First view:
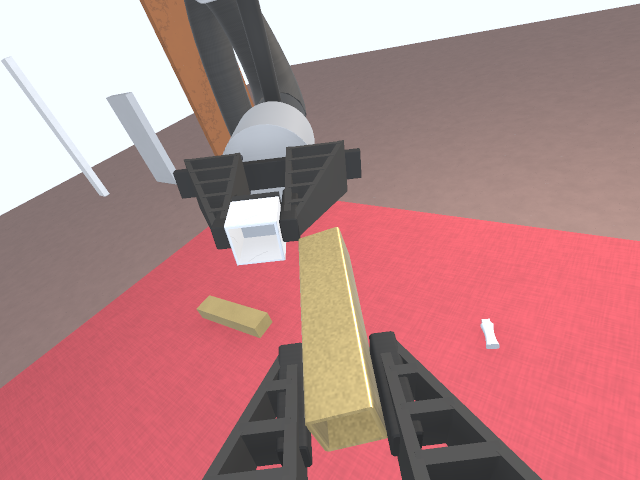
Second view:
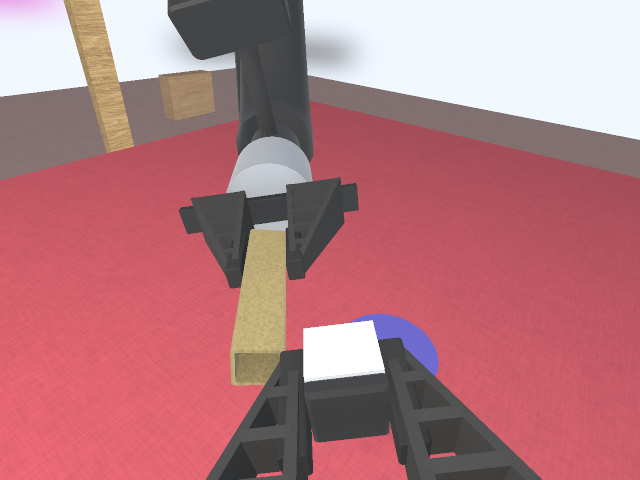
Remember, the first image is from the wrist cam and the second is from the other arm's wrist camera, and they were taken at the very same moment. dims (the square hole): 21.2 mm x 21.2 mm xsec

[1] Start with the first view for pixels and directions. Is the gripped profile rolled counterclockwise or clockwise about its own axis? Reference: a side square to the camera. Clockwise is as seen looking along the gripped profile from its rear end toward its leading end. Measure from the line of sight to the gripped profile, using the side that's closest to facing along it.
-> counterclockwise

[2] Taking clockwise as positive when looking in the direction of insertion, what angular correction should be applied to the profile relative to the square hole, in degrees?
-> 13°

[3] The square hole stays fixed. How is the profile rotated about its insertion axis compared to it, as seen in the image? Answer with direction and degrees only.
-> counterclockwise 13 degrees

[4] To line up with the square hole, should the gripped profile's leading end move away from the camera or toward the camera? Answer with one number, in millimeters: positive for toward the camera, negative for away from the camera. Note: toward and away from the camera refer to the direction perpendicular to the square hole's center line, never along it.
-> 0.6

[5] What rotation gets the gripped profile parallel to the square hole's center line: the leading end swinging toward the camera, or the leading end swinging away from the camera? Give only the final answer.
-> toward

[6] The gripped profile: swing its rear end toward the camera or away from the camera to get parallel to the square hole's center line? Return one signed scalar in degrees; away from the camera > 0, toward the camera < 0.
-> 2

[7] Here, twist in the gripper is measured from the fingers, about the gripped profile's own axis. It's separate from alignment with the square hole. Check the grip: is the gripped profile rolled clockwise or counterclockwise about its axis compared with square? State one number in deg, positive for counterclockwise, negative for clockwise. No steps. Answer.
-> 13

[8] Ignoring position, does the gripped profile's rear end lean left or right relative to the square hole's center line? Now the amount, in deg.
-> 1° right
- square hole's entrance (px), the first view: (255, 244)
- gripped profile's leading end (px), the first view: (324, 248)
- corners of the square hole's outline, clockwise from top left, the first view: (227, 229), (273, 224), (282, 258), (239, 263)
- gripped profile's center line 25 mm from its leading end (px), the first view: (329, 285)
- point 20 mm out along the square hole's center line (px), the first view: (251, 274)
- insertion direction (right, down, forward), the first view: [-0.04, -0.63, 0.78]
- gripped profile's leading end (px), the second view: (257, 368)
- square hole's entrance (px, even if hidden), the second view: (340, 347)
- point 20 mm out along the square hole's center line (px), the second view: (336, 310)
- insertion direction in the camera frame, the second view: [0.05, 0.51, -0.86]
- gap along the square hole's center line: 0.8 mm
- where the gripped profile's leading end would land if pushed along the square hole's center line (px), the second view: (257, 370)
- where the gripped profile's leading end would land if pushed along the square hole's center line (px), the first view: (324, 247)

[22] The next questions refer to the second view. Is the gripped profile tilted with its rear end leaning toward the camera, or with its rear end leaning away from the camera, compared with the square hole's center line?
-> toward
